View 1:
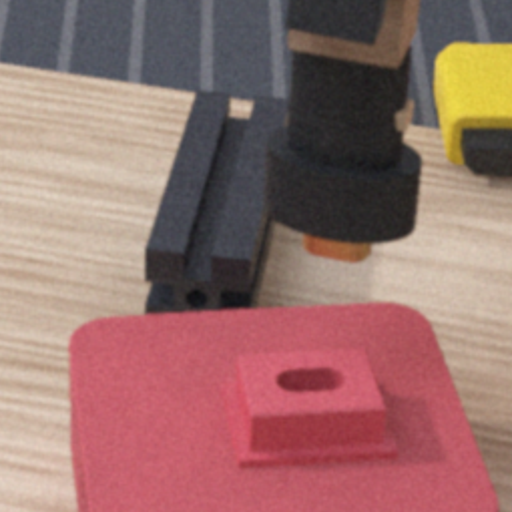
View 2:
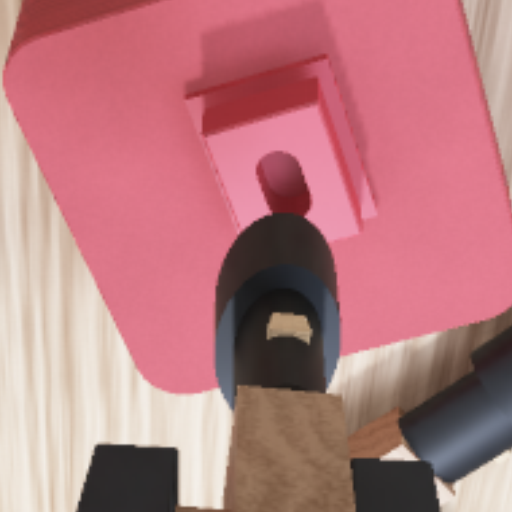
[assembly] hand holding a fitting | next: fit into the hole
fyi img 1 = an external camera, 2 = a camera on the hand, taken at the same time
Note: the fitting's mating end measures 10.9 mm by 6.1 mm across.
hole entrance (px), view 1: (310,379)
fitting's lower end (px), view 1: (336,249)
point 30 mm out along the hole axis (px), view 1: (320,220)
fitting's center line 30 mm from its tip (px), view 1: (349,77)
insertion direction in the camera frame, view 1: [-0.02, 0.82, 0.57]
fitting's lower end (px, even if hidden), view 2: (274,268)
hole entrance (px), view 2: (284,186)
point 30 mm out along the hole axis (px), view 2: (284,310)
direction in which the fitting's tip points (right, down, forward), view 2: [-0.05, -0.69, 0.72]
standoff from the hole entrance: 24.5 mm
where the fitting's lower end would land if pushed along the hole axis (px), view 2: (275,169)
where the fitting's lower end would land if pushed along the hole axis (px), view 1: (327,377)
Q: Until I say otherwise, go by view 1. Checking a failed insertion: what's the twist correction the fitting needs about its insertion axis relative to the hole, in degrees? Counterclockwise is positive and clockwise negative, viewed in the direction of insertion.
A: 25°
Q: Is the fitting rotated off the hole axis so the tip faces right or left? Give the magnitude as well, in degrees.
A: 0°
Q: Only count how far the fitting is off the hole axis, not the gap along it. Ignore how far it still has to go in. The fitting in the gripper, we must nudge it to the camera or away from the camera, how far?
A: To the camera, 0.9 mm.
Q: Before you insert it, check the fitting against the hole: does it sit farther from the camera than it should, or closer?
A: Farther
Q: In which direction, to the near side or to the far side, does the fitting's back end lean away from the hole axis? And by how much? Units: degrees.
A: near side, 1°
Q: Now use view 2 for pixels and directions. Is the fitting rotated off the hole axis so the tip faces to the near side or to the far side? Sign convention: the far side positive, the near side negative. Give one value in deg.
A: 0
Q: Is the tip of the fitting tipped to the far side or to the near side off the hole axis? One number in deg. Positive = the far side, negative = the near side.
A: 0
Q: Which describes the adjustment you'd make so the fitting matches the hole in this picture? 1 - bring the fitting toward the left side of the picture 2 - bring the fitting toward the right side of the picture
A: 2
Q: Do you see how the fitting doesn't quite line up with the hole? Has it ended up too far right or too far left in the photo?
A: It's ended up too far left.
